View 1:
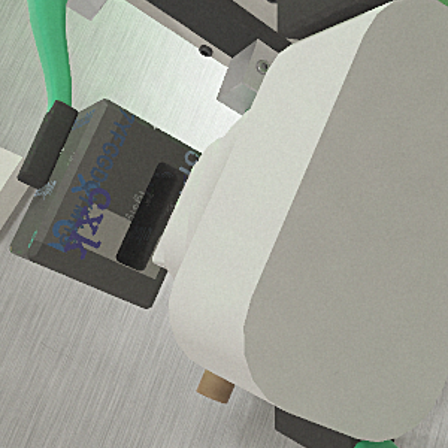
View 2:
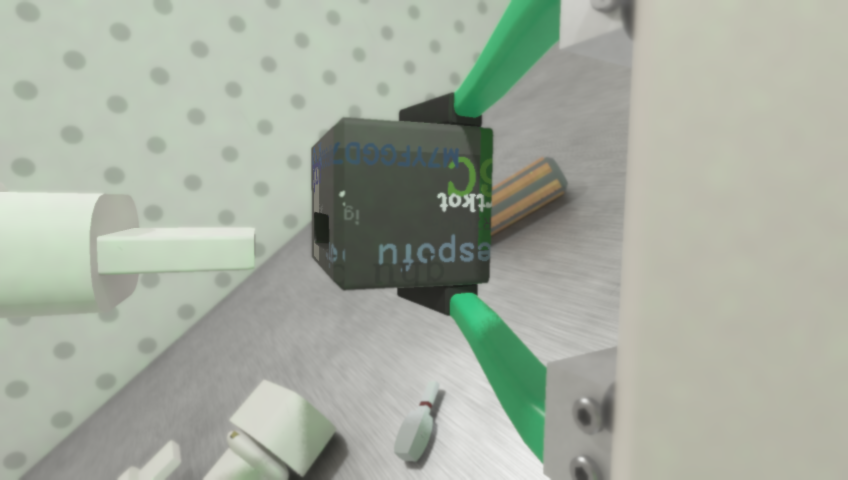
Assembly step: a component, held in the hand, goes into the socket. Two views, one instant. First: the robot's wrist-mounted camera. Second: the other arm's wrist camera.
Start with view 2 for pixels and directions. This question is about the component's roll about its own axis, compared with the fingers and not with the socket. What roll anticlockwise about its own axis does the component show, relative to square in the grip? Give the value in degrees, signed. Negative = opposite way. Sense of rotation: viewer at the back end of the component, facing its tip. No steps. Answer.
-26
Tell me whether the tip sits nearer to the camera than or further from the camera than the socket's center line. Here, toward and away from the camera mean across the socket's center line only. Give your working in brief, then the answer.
View 2: tip at (254, 246), socket at (320, 230)
View 1: tip at (185, 216), socket at (151, 216)
Let g be the gap along the axis, d the offset away from view 2's camera, and s the offset downward in view 2
s ≈ 3.4 mm
In view 2 it looks 14.2 mm out along the axis: 0.99 g + 0.12 d = 14.2
In view 1 it looks -0.2 mm across the axis (down is positive): 0.94 d + 0.34 s = -0.2
Solving: g = 14.5 mm, d = -1.4 mm
Answer: Nearer
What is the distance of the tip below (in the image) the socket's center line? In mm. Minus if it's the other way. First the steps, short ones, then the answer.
Tip at (254, 246), socket at (320, 230)
Gap along the axis ≈ 14.4 mm
Pushed straight in, it lands at (321, 245)
Its miss has a component of 14.6 px toward the bottom of the picture
Scale that way ≈ 4.32 px/mm
Offset = 14.6 / 4.32 = 3.4 mm
Answer: 3.4
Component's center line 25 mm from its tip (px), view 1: (227, 218)
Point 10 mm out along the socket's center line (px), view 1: (164, 217)
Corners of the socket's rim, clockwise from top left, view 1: (159, 159), (187, 175), (143, 273), (113, 260)
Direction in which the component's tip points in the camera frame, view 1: [-0.50, -0.09, 0.86]
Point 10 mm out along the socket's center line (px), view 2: (275, 230)
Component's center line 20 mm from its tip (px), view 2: (151, 248)
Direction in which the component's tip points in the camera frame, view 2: [0.94, -0.01, 0.33]
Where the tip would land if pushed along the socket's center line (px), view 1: (165, 216)
